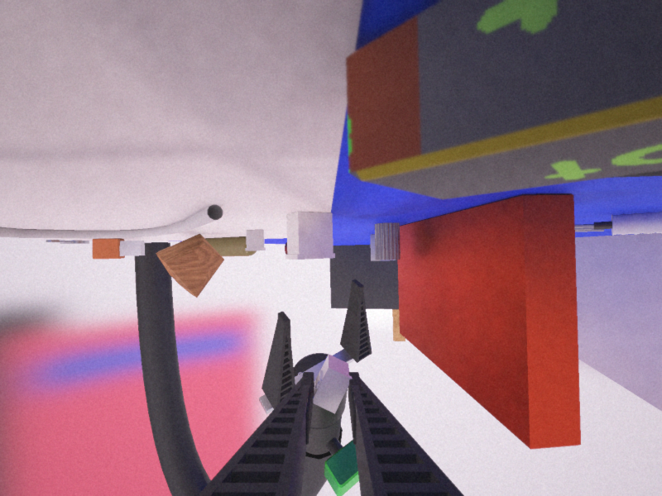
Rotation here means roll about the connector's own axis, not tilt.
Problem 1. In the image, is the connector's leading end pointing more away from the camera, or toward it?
Away
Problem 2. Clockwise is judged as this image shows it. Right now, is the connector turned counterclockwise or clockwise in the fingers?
Clockwise
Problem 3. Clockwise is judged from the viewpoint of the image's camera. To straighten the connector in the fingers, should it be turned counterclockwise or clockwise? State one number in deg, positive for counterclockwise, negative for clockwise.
25.9
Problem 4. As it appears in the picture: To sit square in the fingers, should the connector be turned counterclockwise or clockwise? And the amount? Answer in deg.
25.9° counterclockwise
